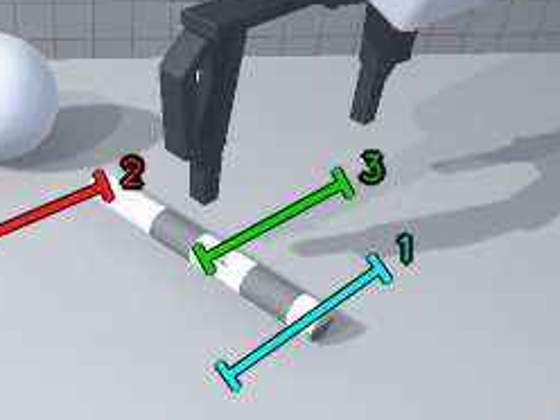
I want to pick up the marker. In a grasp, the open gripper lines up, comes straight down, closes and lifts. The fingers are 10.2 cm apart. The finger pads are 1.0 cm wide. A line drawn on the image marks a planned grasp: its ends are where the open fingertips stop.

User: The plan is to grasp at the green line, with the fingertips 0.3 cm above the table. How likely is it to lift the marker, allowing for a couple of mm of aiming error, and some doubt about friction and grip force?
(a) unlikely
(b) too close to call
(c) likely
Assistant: a
